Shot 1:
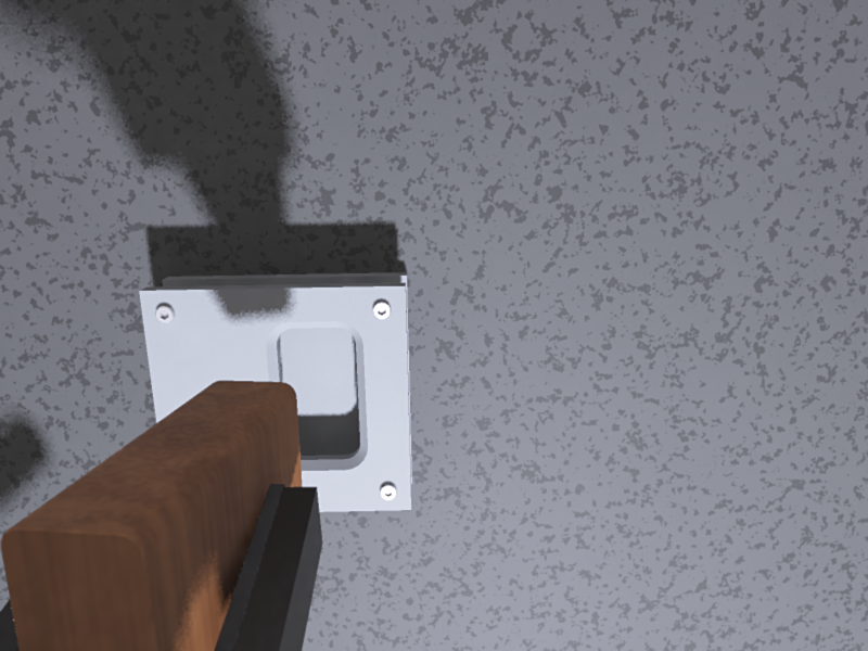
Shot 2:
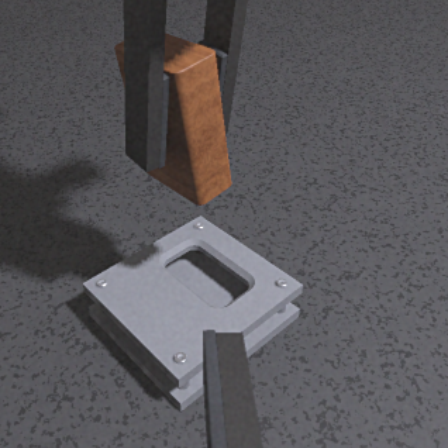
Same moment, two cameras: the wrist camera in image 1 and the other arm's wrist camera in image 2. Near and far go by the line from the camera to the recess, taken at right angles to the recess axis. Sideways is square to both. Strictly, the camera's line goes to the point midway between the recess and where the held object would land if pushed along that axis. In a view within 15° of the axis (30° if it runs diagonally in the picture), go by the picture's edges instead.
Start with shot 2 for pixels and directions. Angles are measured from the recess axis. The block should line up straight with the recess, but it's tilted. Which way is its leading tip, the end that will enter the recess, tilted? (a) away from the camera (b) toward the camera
a
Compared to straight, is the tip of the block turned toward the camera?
No
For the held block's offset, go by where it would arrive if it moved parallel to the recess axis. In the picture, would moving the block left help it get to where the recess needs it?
No
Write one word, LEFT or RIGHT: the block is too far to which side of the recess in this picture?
LEFT
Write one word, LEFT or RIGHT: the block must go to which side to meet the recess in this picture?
RIGHT
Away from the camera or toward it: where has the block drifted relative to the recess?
Away from it
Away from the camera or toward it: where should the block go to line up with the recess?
Toward it
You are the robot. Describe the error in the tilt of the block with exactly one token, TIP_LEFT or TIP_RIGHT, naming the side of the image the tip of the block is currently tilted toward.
TIP_RIGHT
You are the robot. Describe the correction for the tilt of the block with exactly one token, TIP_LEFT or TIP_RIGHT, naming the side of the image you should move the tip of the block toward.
TIP_LEFT
